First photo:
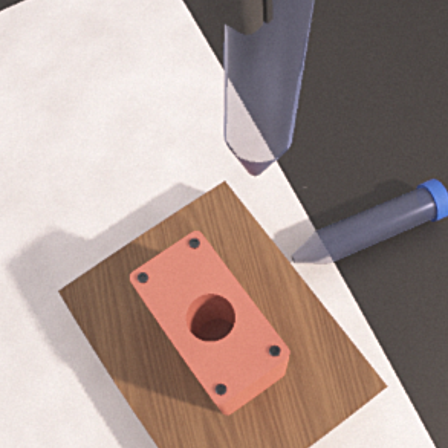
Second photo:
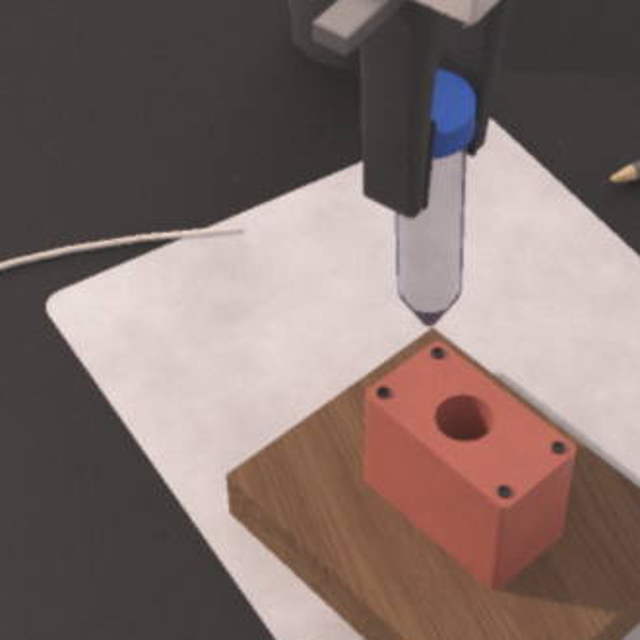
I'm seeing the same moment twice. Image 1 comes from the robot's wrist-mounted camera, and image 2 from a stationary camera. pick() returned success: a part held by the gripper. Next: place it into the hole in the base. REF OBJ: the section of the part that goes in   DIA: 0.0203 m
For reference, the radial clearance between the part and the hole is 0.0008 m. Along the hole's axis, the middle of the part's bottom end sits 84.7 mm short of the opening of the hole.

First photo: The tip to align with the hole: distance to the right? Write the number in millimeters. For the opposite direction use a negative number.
-24.1
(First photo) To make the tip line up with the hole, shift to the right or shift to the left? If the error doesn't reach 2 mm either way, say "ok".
left
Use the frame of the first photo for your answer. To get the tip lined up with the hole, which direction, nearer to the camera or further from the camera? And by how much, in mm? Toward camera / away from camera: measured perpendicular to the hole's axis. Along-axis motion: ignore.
nearer, 23.2 mm
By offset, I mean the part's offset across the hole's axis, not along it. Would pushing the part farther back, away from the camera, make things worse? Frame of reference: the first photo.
Yes
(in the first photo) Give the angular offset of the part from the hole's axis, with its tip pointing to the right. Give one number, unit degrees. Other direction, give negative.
-4
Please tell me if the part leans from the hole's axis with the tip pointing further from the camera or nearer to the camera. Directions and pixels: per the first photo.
nearer
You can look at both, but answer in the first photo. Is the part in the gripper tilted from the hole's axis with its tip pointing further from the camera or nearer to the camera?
nearer
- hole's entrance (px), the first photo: (210, 317)
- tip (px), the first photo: (255, 169)
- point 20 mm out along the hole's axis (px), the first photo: (206, 305)
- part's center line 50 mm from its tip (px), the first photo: (264, 56)
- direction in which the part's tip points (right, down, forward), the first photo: [-0.08, 0.45, 0.89]
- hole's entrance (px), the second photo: (464, 417)
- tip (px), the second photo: (429, 320)
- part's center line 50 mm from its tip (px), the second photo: (429, 220)
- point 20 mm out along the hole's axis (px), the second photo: (467, 382)
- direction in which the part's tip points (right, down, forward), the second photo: [-0.01, 0.63, 0.78]
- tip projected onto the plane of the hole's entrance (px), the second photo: (420, 482)
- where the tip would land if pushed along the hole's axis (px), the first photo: (256, 260)
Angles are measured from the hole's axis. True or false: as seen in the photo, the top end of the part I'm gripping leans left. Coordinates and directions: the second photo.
True
